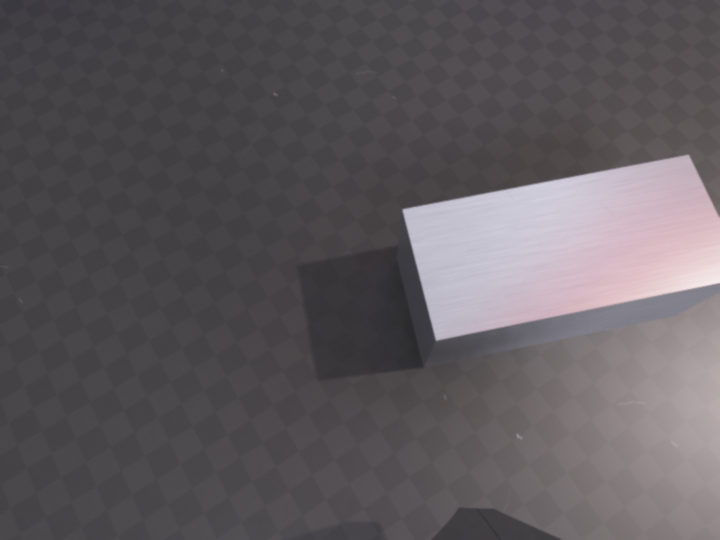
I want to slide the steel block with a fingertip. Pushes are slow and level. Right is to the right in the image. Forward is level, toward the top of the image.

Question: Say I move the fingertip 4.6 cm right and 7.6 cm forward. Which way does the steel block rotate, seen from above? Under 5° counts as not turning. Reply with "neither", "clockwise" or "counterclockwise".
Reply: counterclockwise
